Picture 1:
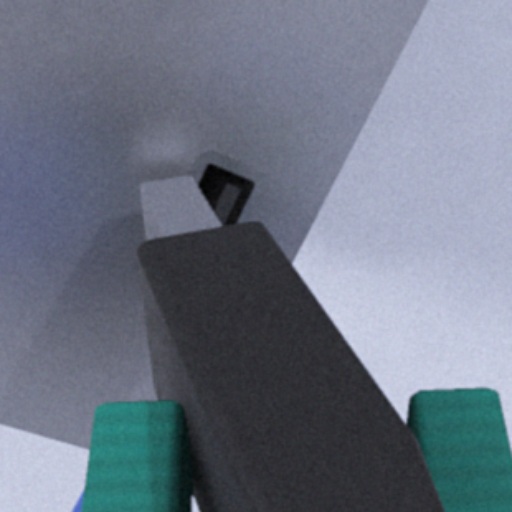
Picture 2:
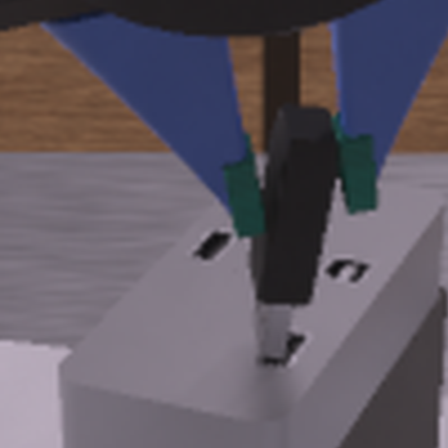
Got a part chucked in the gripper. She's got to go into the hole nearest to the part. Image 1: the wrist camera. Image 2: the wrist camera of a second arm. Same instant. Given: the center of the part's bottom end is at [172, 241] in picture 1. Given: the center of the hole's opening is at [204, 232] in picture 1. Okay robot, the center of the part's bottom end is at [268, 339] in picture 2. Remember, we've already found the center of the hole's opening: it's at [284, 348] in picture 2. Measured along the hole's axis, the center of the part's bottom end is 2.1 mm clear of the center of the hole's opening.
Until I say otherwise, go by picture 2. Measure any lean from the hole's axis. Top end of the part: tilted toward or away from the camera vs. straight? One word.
toward
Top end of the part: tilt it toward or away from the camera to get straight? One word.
away
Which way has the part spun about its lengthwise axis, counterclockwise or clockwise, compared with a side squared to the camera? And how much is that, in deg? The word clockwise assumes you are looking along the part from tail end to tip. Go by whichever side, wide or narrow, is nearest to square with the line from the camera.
Unclear from this view: somewhere between 1° counterclockwise and 33° counterclockwise. A closer look or another angle would help.
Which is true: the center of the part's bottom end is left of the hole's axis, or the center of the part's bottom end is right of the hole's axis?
left
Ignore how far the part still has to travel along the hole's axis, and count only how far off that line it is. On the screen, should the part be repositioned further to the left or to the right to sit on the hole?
It should be repositioned further to the right.
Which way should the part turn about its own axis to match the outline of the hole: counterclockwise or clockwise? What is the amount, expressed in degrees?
clockwise, 30°
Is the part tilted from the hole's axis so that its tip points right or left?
left
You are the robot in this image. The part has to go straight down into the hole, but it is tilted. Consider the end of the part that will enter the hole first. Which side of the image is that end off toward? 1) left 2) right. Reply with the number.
1
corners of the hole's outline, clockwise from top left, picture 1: [208, 161], [256, 182], [200, 298], [153, 281]
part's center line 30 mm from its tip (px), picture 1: [281, 456]
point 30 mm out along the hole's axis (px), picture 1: [256, 409]
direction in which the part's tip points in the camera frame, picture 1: [-0.32, -0.53, 0.79]
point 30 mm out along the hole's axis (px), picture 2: [286, 198]
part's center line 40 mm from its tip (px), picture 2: [305, 144]
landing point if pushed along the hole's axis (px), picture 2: [268, 349]
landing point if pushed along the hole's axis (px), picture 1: [170, 233]
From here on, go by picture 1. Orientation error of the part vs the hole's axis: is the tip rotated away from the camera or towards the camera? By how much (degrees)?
towards, 7°
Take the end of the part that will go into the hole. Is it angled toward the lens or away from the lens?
Toward the lens
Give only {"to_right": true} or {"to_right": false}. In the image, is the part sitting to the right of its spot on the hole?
{"to_right": false}
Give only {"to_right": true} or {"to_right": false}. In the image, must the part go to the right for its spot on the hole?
{"to_right": true}
